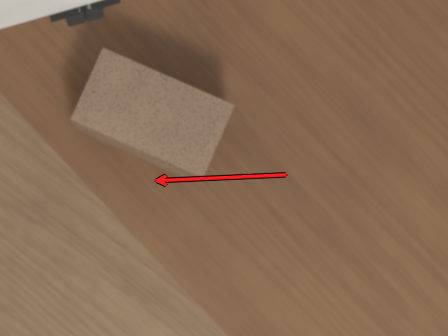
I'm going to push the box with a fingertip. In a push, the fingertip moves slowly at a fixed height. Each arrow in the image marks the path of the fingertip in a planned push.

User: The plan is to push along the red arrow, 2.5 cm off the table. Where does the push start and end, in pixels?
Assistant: From [285, 174] to [157, 180]

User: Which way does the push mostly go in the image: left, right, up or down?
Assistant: left

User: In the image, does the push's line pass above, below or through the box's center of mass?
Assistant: Below it

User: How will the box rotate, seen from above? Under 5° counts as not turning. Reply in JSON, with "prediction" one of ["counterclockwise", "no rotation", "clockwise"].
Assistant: {"prediction": "clockwise"}
